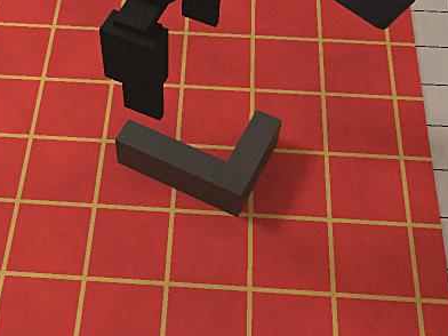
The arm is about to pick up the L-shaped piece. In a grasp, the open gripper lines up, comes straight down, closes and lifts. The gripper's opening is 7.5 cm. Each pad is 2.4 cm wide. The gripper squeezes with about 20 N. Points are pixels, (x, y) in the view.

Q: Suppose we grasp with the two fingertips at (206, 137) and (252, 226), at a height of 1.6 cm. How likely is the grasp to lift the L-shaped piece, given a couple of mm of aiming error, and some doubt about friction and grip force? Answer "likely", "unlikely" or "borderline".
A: likely
